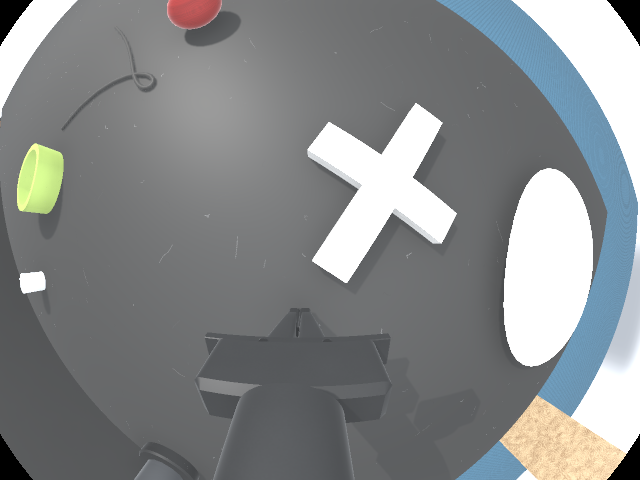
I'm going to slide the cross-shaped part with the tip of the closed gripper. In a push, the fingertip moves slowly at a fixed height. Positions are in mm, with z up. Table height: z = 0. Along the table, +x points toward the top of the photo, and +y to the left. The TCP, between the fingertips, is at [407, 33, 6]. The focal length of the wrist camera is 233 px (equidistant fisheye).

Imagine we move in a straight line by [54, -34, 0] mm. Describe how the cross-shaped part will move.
It slides along with almost no turn.

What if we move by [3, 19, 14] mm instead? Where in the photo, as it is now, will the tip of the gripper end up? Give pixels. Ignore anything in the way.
[271, 314]

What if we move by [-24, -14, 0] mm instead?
[318, 341]

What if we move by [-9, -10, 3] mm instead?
[314, 325]
